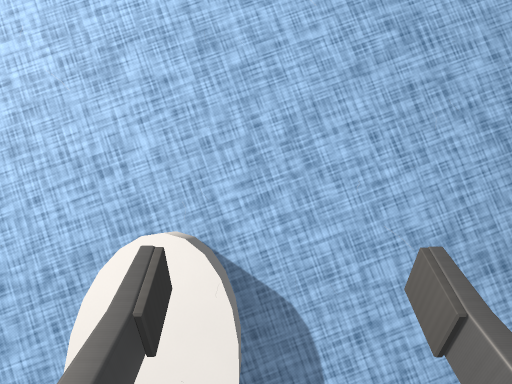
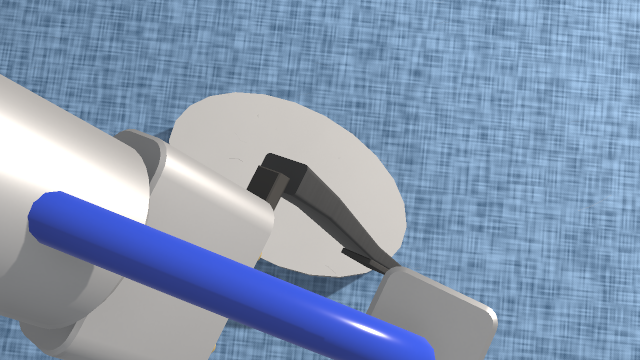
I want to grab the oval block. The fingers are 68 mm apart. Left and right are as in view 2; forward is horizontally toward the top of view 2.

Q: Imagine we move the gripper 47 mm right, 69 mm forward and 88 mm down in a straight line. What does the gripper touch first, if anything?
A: The oval block
